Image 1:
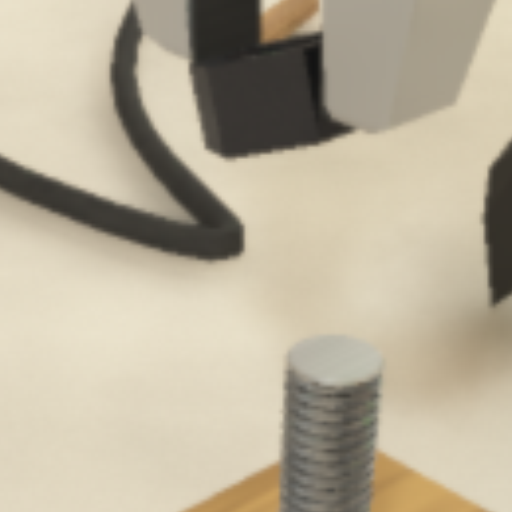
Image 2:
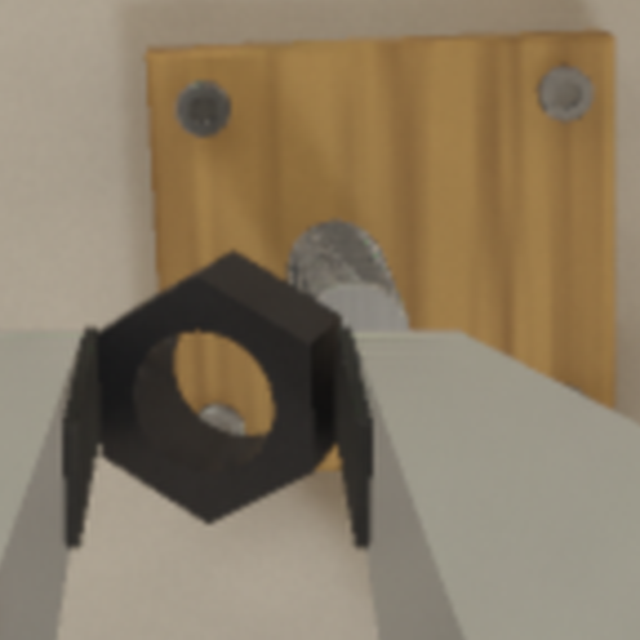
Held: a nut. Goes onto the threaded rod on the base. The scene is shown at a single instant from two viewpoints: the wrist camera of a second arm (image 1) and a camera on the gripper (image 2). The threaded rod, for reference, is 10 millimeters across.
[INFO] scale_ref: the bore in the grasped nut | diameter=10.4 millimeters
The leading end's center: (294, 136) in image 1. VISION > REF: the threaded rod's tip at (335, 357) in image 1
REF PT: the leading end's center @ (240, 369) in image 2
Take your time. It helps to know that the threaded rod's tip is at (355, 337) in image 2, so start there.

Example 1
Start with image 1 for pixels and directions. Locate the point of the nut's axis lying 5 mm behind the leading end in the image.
(285, 83)
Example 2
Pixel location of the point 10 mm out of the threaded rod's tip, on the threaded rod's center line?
(341, 265)
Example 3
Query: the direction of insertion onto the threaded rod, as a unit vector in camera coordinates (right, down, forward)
[0.01, 0.81, 0.59]
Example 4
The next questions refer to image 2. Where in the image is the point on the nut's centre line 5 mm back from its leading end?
(218, 388)
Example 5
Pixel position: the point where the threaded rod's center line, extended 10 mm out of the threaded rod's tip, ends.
(365, 370)
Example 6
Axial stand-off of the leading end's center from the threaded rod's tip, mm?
18.8 mm
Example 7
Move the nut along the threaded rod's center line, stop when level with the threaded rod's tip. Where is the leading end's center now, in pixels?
(237, 305)
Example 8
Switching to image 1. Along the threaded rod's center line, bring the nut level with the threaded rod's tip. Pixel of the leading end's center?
(286, 310)
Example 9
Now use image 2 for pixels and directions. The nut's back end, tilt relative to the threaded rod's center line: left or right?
left
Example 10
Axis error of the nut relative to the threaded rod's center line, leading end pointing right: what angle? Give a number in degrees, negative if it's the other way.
19
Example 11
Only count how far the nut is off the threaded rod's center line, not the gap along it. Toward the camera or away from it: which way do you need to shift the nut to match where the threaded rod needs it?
Away
